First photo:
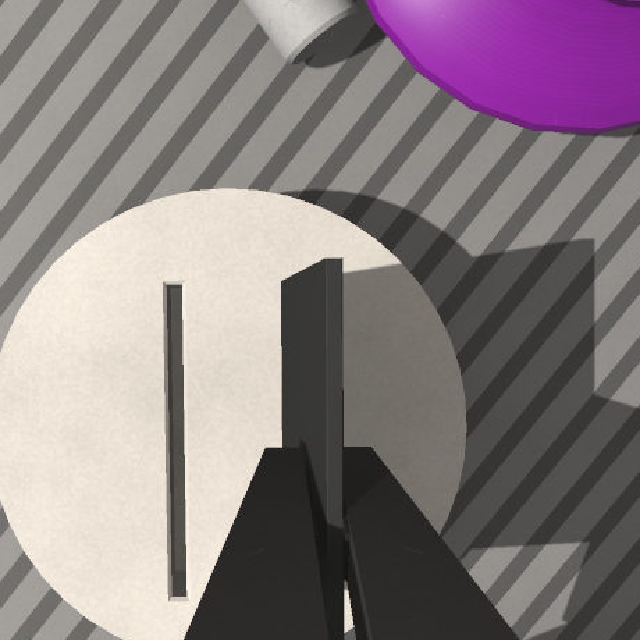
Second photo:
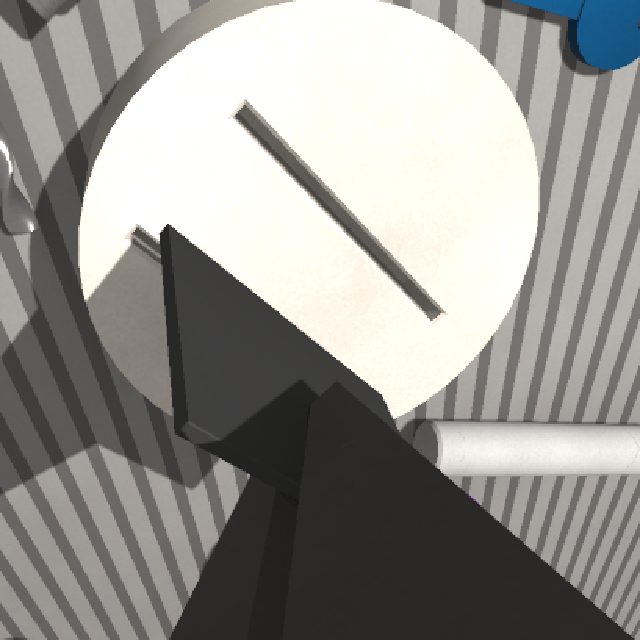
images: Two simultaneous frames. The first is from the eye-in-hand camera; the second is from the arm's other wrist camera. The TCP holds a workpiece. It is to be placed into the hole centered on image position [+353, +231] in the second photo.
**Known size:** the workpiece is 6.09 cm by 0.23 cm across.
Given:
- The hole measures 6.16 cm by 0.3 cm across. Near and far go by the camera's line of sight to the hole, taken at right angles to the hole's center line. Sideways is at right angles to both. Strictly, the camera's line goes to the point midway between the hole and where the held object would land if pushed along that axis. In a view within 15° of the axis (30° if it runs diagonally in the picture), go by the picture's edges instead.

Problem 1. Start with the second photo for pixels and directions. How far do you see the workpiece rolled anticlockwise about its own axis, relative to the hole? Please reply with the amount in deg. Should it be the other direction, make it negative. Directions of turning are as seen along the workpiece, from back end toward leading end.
0

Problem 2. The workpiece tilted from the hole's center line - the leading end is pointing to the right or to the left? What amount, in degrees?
2° right

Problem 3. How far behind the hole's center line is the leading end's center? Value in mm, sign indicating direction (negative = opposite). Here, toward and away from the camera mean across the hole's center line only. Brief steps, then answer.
Leading end at [287, 325], hole at [353, 231]
Gap along the axis ≈ 7.9 mm
Pushed straight in, it lands at [279, 306]
Its miss has a component of 28.5 px away from the viewer
Scale that way ≈ 4.4 px/mm
Offset = 28.5 / 4.4 = 6.5 mm
Final answer: 6.5

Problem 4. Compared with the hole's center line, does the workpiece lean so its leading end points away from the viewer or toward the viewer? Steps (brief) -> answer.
Leading end at [287, 325]
20 mm back along its center line: [309, 390]
If it were straight, that would be at [311, 386]
The difference has a component of 3.3 px away from the viewer
At about 4.51 px/mm, that's 3.3 / 4.51 = 0.7 mm
Its back end leans asin(0.7 / 20) = 2° that way, so its leading end points toward the viewer
Final answer: toward

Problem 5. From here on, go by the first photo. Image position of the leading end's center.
[288, 445]

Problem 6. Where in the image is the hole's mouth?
[176, 443]

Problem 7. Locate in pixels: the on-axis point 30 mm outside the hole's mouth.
[170, 468]

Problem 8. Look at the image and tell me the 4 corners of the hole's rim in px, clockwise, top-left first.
[166, 284], [181, 284], [186, 597], [171, 598]

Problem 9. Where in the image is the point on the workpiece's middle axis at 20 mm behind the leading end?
[303, 458]

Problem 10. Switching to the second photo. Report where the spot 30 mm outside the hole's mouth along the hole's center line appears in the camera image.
[408, 306]

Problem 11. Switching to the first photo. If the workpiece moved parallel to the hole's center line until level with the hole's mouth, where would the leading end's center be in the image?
[284, 439]

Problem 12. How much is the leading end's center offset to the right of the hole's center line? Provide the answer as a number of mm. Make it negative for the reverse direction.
21.1

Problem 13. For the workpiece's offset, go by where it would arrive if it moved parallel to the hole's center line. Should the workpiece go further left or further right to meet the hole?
left
